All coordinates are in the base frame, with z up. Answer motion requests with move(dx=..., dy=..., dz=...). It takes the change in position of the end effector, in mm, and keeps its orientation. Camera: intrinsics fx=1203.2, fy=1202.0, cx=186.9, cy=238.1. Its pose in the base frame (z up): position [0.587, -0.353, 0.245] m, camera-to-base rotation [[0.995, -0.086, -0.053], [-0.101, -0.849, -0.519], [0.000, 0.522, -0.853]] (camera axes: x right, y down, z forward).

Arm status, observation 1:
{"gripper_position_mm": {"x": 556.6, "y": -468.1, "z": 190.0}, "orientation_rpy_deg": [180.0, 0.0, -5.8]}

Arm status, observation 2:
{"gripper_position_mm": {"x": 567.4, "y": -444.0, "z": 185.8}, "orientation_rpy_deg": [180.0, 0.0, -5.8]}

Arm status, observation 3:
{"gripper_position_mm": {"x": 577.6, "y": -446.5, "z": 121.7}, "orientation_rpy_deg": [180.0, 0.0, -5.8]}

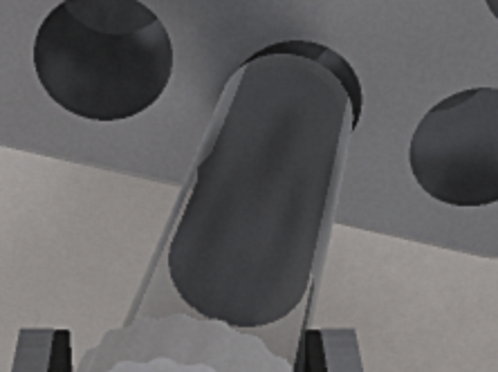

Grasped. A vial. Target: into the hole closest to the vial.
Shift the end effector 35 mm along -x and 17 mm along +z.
move(dx=-35.0, dy=0.0, dz=17.0)
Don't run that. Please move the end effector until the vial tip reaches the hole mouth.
move(dx=1.6, dy=0.7, dz=-2.3)
